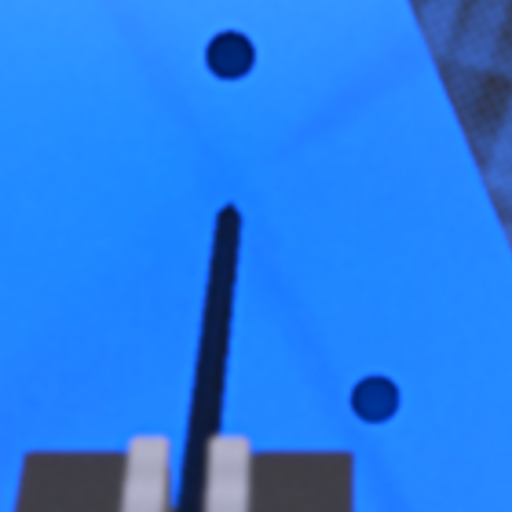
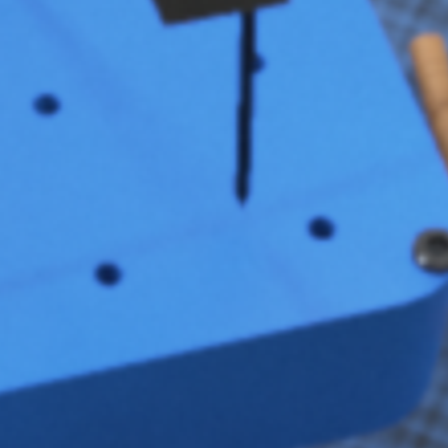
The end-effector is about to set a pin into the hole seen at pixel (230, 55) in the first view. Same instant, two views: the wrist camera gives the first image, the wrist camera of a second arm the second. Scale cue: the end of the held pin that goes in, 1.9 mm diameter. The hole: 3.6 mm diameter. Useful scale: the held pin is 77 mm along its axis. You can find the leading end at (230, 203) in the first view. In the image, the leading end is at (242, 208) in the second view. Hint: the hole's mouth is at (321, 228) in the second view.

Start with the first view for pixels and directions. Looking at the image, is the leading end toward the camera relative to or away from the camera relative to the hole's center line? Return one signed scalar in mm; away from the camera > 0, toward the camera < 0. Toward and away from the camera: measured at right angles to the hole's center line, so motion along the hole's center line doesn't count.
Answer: +10
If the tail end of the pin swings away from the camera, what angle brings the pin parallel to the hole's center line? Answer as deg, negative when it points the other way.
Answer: -4.1
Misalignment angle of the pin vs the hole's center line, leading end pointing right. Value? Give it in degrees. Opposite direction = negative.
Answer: +3.6
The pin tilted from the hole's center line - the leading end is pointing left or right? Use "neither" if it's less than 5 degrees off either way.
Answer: neither
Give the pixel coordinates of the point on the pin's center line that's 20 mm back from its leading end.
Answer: (214, 336)
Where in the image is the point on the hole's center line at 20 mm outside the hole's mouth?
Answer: (234, 134)
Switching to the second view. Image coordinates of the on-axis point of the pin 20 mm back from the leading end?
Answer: (246, 90)
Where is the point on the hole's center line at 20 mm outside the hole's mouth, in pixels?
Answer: (342, 121)
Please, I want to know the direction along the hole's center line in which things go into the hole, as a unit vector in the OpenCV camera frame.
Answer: [0.00, 0.55, 0.84]
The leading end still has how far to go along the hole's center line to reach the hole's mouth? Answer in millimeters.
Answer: 2 mm
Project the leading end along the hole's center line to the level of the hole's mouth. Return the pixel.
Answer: (240, 219)
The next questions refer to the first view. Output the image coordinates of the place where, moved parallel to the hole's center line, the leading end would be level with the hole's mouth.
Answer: (230, 193)
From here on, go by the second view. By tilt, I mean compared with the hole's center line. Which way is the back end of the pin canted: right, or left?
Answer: It's canted left.
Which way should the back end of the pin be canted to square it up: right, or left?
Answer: It should be canted right.
